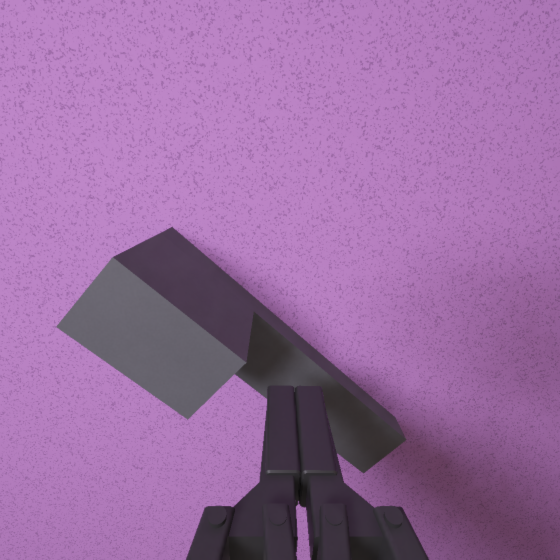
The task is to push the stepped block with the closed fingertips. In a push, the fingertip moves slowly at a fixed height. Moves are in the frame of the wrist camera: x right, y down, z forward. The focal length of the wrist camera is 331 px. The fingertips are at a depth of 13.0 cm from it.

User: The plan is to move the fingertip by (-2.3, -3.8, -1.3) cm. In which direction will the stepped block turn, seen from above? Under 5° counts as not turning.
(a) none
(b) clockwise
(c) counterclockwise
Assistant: c

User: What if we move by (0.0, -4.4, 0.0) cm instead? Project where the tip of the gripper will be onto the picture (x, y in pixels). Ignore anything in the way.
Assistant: (293, 290)

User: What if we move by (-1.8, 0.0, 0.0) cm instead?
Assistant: (248, 402)
